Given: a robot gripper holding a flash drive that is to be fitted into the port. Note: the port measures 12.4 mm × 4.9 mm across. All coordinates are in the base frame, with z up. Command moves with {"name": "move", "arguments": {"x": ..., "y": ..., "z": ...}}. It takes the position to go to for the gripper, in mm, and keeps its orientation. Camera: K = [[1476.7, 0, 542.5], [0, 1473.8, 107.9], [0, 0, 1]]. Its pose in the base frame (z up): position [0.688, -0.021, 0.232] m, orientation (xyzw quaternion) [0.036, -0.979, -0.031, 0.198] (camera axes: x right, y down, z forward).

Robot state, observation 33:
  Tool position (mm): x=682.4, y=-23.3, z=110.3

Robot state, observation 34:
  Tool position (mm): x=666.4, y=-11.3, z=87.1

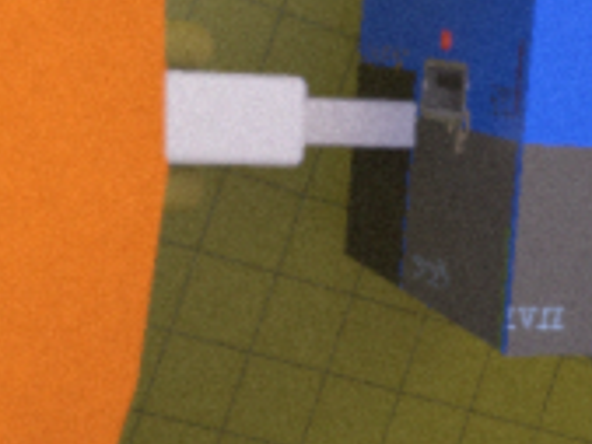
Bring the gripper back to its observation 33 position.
{"name": "move", "arguments": {"x": 682.4, "y": -23.3, "z": 110.3}}

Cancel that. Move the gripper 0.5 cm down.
{"name": "move", "arguments": {"x": 666.4, "y": -11.3, "z": 82.1}}
